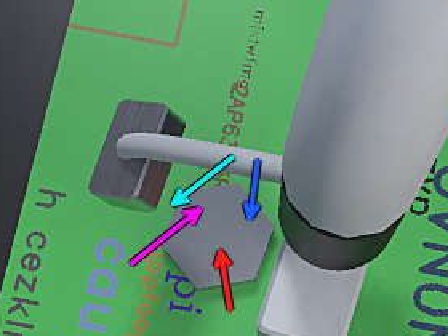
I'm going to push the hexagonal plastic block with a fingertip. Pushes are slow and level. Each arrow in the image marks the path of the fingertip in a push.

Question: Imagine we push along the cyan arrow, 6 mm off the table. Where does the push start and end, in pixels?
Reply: From (232, 157) to (173, 203)

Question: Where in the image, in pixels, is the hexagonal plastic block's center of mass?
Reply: (218, 236)

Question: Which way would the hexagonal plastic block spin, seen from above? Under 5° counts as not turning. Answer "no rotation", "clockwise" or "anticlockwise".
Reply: anticlockwise
